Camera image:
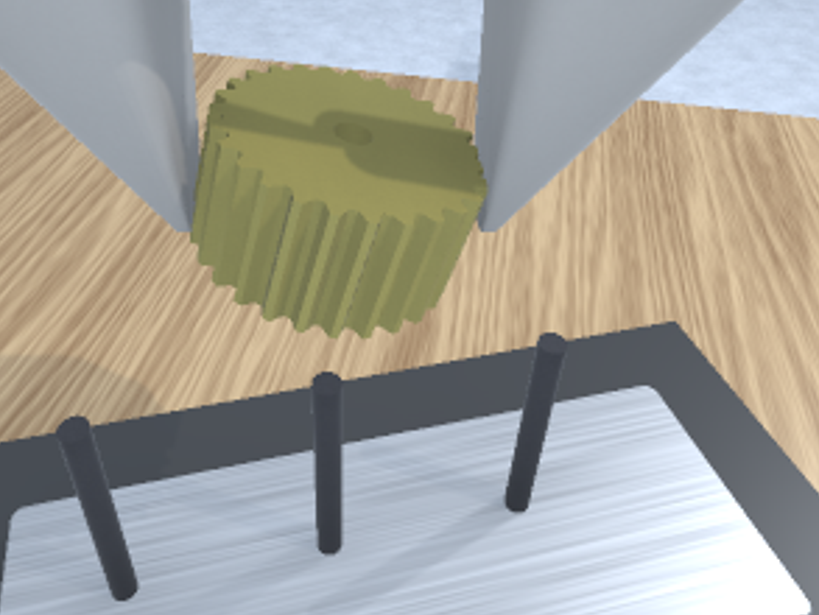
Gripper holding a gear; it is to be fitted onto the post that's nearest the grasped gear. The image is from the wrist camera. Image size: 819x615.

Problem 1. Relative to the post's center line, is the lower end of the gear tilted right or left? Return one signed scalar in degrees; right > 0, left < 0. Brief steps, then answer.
Lower end at (321, 241)
20 mm back along its center line: (348, 151)
If it were straight, that would be at (319, 148)
The difference has a component of 29.1 px right
At about 5.94 px/mm, that's 29.1 / 5.94 = 4.9 mm
Its rear end leans asin(4.9 / 20) = 14° that way, so its lower end points left
=> -14
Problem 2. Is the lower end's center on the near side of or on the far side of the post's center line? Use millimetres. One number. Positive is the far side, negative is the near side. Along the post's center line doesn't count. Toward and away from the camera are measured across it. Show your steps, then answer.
Lower end at (321, 241), post at (326, 383)
Gap along the axis ≈ 37.7 mm
Pushed straight on, it lands at (324, 380)
Its miss has a component of 3.1 px to the far side
Scale that way ≈ 3.68 px/mm
Offset = 3.1 / 3.68 = 0.8 mm
=> 0.8
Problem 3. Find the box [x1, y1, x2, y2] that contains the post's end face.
[311, 371, 342, 395]
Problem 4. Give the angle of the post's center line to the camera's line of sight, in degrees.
41
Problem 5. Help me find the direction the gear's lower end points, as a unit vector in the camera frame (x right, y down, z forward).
[-0.24, 0.80, 0.56]
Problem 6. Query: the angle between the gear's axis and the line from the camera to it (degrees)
52
